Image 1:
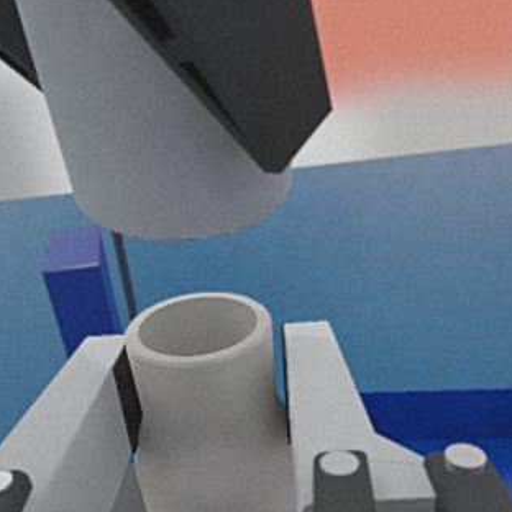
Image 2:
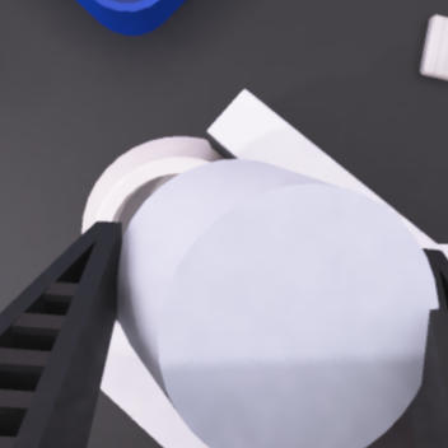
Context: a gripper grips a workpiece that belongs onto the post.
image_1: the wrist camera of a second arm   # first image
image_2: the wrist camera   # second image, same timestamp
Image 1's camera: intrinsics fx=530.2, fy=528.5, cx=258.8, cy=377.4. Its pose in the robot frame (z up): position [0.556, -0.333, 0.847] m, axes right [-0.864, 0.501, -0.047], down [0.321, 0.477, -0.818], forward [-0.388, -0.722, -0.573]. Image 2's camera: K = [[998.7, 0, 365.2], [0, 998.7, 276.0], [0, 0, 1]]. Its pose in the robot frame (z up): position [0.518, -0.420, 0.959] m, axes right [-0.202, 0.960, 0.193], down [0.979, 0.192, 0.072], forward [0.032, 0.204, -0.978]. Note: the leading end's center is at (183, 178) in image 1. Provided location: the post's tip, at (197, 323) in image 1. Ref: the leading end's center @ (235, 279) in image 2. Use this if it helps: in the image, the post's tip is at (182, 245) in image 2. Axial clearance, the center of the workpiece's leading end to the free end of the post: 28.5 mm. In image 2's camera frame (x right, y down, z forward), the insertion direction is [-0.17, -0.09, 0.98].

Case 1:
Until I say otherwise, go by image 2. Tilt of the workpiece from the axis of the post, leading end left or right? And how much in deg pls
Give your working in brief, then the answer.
Leading end at (235, 279)
20 mm back along its center line: (284, 315)
If it were straight, that would be at (244, 297)
The difference has a component of 40.8 px right
At about 8.87 px/mm, that's 40.8 / 8.87 = 4.6 mm
Its rear end leans asin(4.6 / 20) = 13° that way, so its leading end points left
Final answer: left, 13 deg

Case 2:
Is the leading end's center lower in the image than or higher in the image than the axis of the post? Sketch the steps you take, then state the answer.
Leading end at (235, 279), post at (182, 245)
Gap along the axis ≈ 28.5 mm
Pushed straight on, it lands at (227, 262)
Its miss has a component of 17.8 px down in the image
Scale that way ≈ 6.28 px/mm
Offset = 17.8 / 6.28 = 2.8 mm
Final answer: lower

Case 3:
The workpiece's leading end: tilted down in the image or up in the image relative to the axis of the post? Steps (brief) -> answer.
Leading end at (235, 279)
20 mm back along its center line: (284, 315)
If it were straight, that would be at (244, 297)
The difference has a component of 20.5 px down in the image
At about 8.79 px/mm, that's 20.5 / 8.79 = 2.3 mm
Its rear end leans asin(2.3 / 20) = 7° that way, so its leading end points up in the image
Final answer: up
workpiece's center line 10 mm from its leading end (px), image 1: (175, 108)
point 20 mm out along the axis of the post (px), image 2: (181, 254)
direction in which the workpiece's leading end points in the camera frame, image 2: [-0.40, -0.20, 0.90]
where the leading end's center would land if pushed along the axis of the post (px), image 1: (208, 342)

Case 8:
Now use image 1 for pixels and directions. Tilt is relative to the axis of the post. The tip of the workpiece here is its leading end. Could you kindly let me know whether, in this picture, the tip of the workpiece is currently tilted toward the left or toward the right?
The tip is tilted toward the left.
